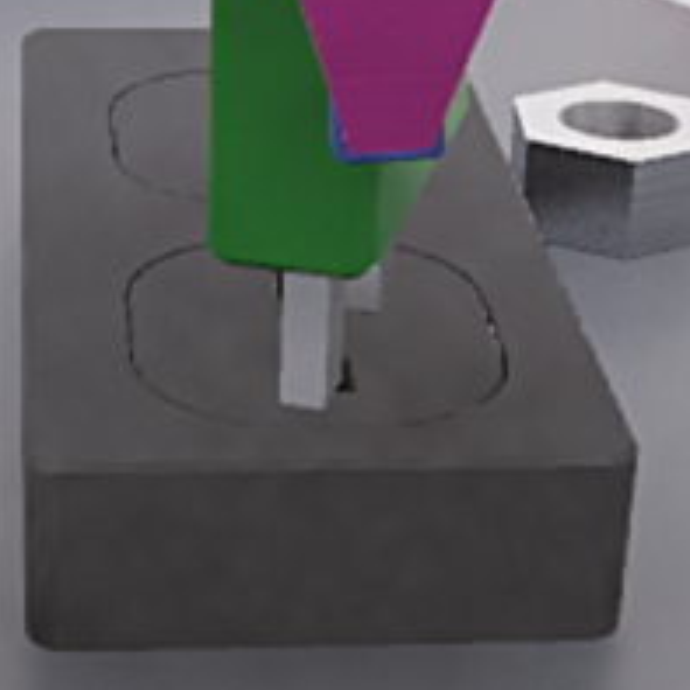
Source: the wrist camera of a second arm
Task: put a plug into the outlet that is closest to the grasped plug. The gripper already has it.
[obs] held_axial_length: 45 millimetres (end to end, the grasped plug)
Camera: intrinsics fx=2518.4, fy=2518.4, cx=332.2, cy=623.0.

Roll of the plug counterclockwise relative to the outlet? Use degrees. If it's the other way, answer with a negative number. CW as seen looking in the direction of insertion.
-19.2
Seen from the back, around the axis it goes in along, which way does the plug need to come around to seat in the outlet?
Counterclockwise
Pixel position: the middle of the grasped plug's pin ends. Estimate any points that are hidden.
[338, 347]
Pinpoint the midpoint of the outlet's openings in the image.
[312, 326]
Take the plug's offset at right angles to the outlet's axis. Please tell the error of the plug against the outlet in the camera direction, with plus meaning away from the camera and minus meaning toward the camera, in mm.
-18.7 mm
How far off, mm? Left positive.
-2.5 mm
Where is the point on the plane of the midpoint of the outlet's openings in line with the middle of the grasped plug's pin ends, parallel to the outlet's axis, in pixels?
[335, 408]
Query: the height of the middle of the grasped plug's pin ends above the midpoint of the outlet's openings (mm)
6.3 mm
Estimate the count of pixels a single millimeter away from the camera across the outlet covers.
4.1
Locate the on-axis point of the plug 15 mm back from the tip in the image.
[345, 194]
